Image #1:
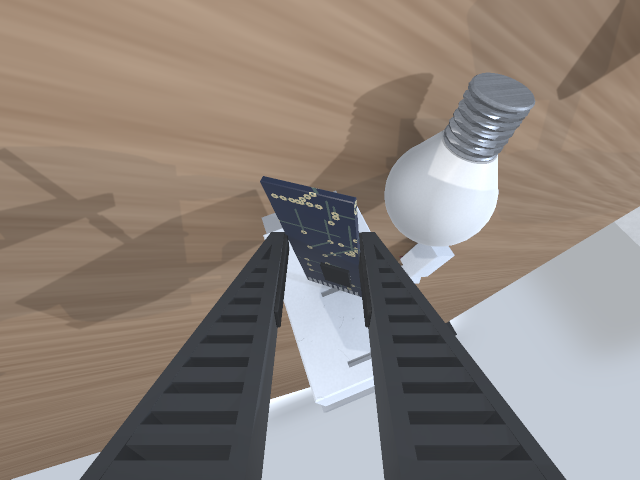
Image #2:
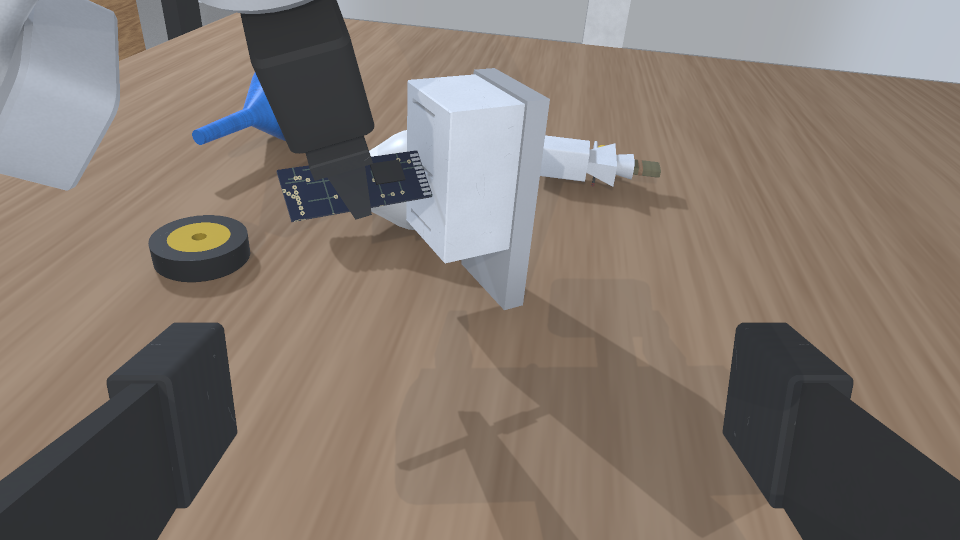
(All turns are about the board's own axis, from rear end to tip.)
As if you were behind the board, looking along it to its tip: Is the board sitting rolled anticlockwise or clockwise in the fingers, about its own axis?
clockwise
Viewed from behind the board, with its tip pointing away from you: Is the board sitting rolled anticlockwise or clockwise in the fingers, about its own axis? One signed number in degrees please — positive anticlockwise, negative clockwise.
-21
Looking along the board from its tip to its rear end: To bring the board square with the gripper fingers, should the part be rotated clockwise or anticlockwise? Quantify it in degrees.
21 deg clockwise
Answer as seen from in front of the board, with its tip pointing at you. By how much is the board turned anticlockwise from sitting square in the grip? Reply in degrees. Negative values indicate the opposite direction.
21
